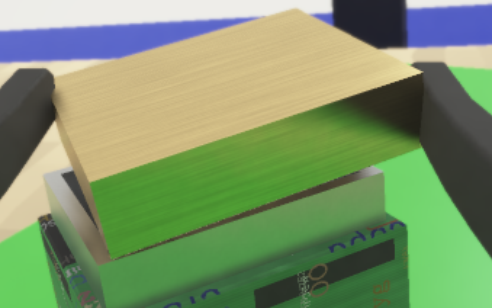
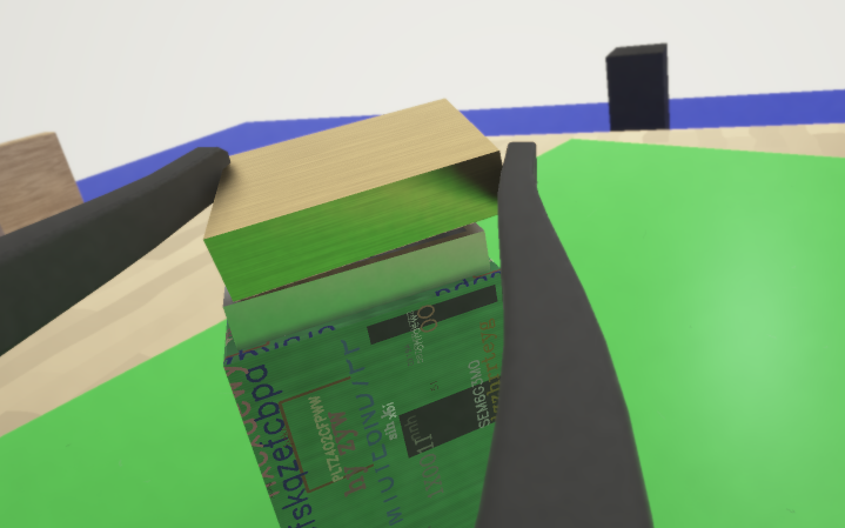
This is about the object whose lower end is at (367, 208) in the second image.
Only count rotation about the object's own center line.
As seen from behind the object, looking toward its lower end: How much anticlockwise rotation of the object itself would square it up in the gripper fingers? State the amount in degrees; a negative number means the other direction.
-24
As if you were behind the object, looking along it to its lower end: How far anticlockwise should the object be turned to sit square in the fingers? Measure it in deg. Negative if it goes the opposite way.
-24
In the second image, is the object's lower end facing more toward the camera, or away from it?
away
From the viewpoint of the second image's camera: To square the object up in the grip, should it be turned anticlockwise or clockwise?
clockwise
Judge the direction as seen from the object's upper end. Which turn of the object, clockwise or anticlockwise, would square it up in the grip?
clockwise
